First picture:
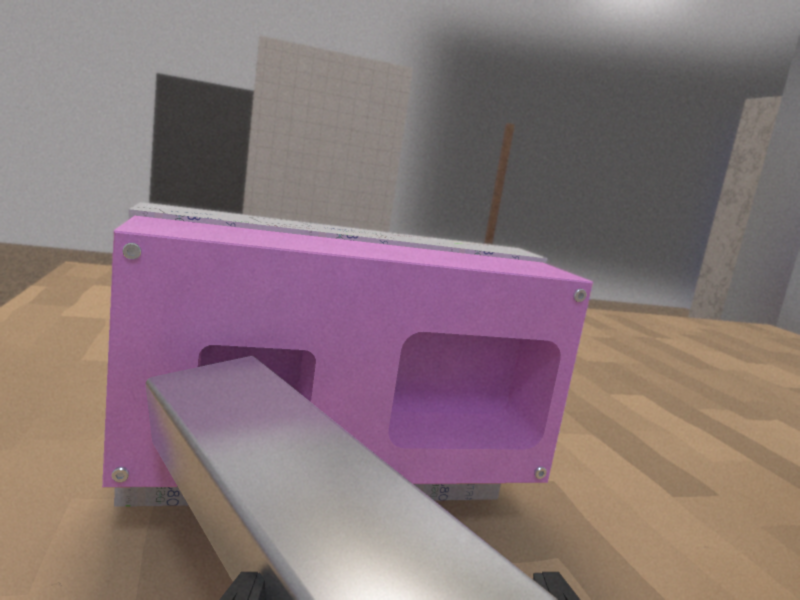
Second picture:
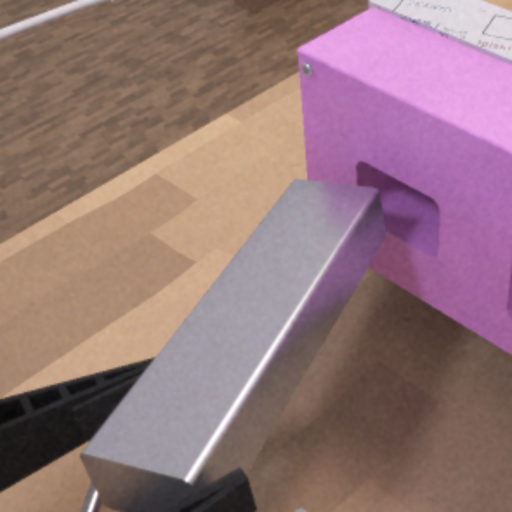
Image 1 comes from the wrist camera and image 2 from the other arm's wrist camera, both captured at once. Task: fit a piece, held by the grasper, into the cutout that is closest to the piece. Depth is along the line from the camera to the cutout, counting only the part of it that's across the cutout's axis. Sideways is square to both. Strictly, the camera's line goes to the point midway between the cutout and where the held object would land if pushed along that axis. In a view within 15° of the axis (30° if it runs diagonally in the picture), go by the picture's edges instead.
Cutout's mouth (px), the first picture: (256, 385)
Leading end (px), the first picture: (206, 399)
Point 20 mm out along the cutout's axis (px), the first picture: (258, 410)
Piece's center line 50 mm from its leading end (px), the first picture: (271, 474)
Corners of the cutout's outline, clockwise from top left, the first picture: (199, 344), (317, 350), (308, 423), (193, 420)
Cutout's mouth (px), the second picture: (396, 209)
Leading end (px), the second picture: (339, 208)
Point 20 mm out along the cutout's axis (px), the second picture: (358, 238)
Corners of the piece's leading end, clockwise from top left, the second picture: (291, 178), (378, 188), (387, 239), (302, 228)
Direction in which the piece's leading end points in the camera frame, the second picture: [0.35, -0.56, 0.75]
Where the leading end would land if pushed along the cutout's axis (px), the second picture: (364, 190)
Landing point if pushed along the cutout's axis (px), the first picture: (208, 383)

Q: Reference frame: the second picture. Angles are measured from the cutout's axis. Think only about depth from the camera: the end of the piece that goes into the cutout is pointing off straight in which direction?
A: Away from the camera

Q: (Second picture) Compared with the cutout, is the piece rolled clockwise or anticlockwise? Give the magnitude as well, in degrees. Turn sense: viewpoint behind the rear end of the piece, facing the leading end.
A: Anticlockwise, 9°

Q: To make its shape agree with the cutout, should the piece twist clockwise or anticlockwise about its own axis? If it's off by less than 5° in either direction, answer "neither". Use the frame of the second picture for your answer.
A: Clockwise

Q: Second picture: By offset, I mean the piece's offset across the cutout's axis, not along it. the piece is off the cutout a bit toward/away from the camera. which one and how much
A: away, 10 mm

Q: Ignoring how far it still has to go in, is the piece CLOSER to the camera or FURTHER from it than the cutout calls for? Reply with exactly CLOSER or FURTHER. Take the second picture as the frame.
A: FURTHER

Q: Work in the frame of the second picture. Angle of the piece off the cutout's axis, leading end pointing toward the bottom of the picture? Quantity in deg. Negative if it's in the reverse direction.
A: -14

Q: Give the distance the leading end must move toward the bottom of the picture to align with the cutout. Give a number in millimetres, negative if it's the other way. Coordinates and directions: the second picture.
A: 12

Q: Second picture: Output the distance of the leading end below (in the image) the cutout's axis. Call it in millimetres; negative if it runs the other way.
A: -12
